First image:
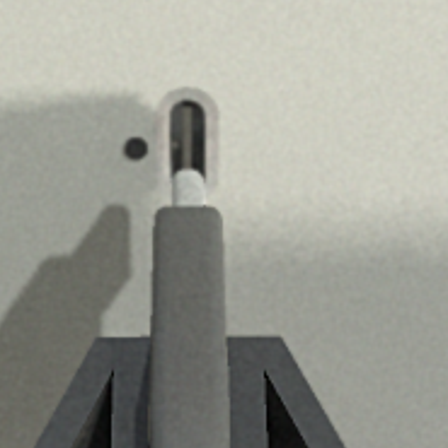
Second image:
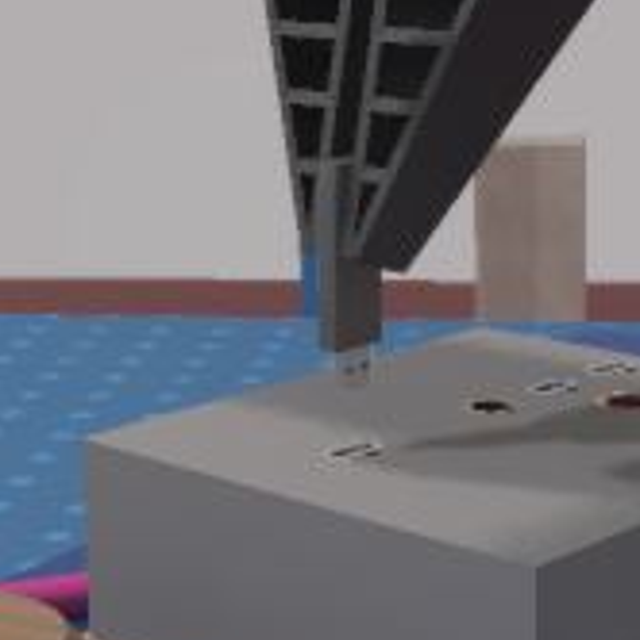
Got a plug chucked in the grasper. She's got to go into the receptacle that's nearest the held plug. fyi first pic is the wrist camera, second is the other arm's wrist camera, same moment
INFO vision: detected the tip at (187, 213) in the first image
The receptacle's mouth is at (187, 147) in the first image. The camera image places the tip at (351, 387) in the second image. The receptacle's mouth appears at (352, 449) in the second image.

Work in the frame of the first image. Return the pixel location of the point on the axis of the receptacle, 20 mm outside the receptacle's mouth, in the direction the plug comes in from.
(188, 283)
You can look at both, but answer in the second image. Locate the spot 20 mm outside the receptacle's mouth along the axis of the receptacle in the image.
(350, 328)
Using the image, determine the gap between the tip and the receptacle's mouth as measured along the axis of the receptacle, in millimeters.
10.4 mm
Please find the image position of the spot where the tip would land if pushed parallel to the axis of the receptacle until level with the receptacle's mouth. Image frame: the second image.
(352, 449)
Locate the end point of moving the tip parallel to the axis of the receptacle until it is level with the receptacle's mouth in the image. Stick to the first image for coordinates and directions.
(187, 147)
